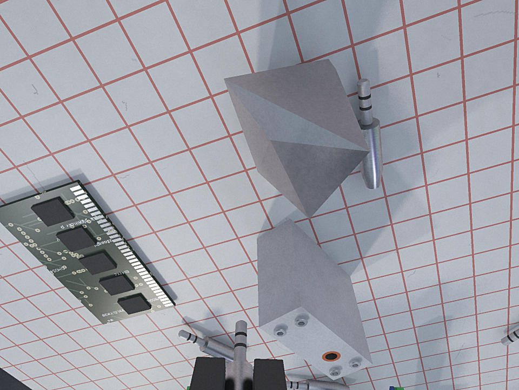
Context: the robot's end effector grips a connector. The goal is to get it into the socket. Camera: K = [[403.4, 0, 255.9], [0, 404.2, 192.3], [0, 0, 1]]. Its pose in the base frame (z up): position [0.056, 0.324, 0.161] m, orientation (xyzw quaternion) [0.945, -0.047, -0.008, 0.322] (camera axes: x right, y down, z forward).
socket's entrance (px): (331, 356)
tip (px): (241, 322)
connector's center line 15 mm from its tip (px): (239, 370)
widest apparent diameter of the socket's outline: 12 px
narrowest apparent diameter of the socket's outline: 7 px
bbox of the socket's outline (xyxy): [325, 353, 337, 359]
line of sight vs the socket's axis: 60.3°
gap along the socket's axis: 0.1 cm
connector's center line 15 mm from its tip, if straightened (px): (240, 370)
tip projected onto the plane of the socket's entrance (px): (241, 319)

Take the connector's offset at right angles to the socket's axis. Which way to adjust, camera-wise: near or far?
Far.

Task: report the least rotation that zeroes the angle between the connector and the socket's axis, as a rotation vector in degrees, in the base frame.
[-1, 2, 0]

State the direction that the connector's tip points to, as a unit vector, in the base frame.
[0.03, 0.02, -1.00]

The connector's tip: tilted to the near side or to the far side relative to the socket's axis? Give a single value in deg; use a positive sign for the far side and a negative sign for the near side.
-1.3

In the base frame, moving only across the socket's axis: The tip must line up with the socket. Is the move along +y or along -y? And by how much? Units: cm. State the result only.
-y, 2.4 cm

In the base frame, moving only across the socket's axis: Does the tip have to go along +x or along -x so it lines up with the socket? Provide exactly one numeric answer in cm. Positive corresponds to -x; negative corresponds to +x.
-2.8
